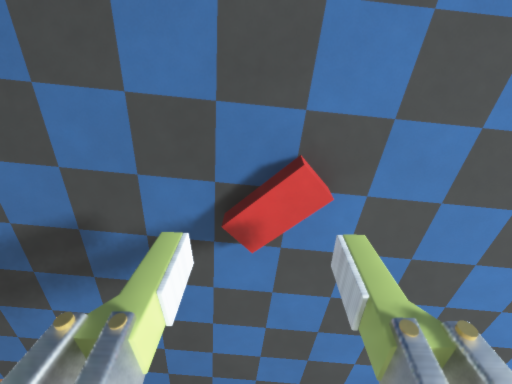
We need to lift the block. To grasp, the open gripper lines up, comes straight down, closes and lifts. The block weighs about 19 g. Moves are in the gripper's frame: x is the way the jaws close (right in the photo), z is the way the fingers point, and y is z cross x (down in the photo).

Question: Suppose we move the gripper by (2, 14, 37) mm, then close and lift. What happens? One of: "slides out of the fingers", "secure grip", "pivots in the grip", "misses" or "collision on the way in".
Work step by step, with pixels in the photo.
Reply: Open fingertips: (213, 224) and (318, 226)
Their height above the table: 7 mm
Way in: clear.
The fingers overlap it by 7 mm from their tips.
Width at the pads: 43 mm
Once gripped, the pads press on it about 10° from head-on.
Weight: about 19 g
Center of mass: (275, 207), 16 mm horizontally from the middle of where it's gripped
The pads can hold that.
Answer: secure grip
